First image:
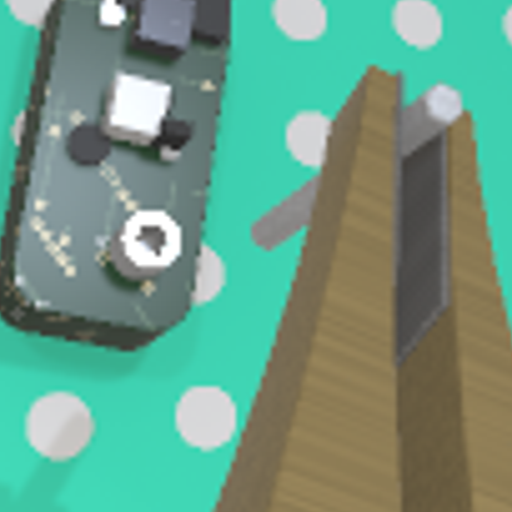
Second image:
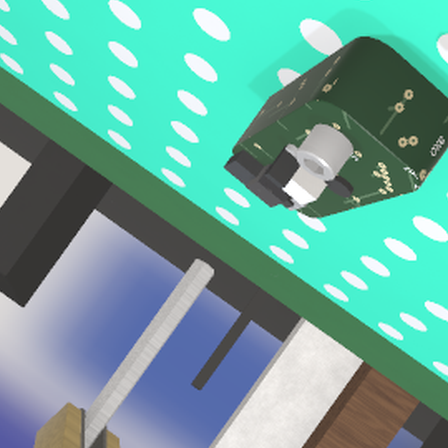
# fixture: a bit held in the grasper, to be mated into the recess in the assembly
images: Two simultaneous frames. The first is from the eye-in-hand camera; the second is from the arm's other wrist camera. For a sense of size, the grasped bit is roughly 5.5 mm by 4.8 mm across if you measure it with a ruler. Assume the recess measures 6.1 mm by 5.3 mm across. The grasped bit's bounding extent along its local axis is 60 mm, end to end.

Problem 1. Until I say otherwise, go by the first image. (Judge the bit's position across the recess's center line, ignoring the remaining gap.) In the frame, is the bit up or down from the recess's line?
It's down from the line in the frame.

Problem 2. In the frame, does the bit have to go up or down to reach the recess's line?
It has to go up in the frame.

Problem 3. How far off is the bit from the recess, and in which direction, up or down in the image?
7.3 mm down

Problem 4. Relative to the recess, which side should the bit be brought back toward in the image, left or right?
Left
